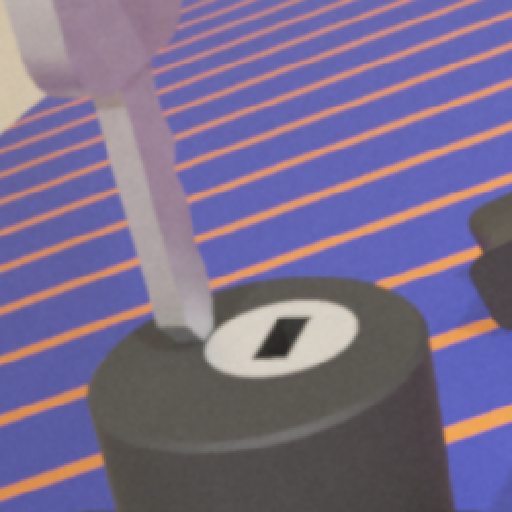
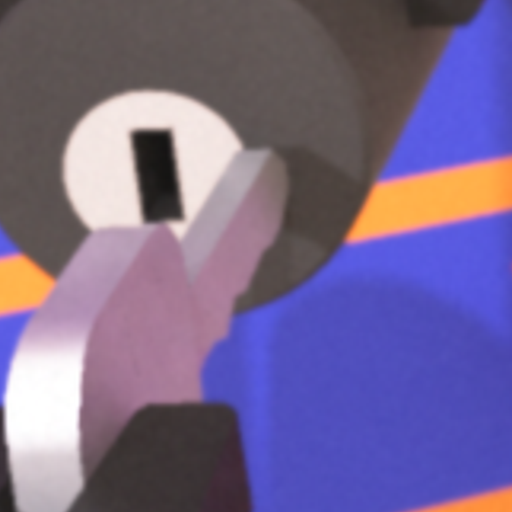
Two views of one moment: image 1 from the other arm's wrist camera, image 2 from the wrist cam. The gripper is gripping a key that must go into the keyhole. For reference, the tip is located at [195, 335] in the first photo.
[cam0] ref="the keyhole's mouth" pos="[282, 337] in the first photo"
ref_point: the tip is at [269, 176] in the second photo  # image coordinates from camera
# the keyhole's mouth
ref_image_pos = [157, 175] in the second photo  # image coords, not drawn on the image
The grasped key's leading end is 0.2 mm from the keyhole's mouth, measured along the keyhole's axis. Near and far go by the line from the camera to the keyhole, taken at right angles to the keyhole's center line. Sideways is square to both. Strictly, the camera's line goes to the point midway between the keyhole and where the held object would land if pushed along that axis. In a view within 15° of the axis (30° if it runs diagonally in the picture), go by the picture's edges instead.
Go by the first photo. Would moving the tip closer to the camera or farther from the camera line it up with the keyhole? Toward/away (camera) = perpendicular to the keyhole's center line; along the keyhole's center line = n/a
Closer
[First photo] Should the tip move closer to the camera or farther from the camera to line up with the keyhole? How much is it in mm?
Closer, 3.5 mm
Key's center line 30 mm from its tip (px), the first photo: [107, 15]
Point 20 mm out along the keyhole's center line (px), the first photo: [240, 130]
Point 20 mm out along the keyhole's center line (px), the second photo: [57, 314]
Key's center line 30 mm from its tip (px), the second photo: [145, 389]
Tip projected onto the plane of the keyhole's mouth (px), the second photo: [270, 175]
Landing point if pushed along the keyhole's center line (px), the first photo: [195, 337]
